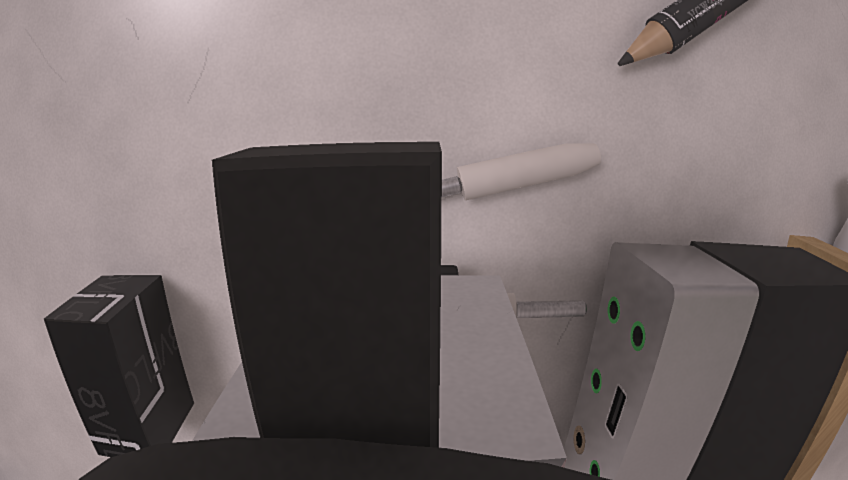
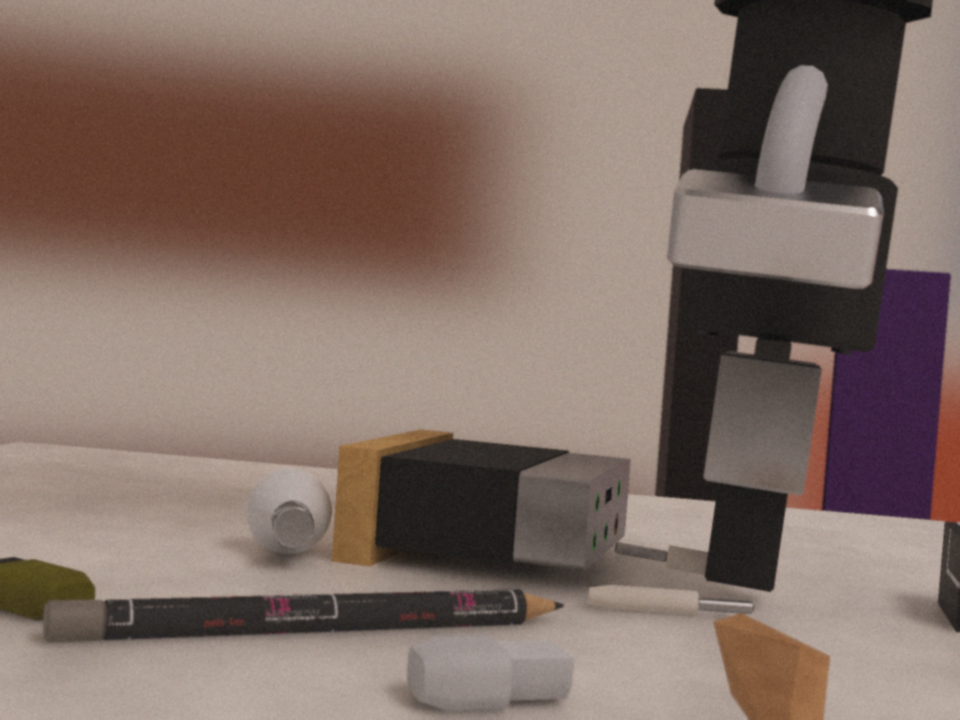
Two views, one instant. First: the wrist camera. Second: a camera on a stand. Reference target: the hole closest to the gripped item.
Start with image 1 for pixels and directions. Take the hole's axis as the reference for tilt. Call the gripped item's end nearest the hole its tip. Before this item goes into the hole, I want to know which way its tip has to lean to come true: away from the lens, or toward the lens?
Away from the lens
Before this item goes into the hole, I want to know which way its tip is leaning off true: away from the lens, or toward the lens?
Toward the lens
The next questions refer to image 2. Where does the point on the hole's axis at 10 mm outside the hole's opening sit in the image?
(623, 544)
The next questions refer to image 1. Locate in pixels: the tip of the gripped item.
(585, 308)
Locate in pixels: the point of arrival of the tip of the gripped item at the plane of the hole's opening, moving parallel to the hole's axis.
(611, 308)
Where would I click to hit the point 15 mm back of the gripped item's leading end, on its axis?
(525, 309)
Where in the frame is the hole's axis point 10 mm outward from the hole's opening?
(577, 310)
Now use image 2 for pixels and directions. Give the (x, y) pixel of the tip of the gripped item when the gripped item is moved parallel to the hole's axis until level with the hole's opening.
(594, 544)
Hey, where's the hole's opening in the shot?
(594, 541)
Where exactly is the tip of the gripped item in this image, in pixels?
(615, 547)
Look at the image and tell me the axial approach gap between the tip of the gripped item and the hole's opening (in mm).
7.4 mm
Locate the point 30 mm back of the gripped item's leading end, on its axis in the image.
(703, 562)
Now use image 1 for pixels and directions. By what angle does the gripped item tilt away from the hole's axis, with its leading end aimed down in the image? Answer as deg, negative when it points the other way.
-1
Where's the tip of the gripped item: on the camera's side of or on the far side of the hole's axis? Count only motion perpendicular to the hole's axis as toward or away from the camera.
Far side
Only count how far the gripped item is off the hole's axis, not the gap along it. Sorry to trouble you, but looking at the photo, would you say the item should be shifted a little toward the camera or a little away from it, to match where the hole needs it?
toward
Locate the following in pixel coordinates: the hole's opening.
(613, 310)
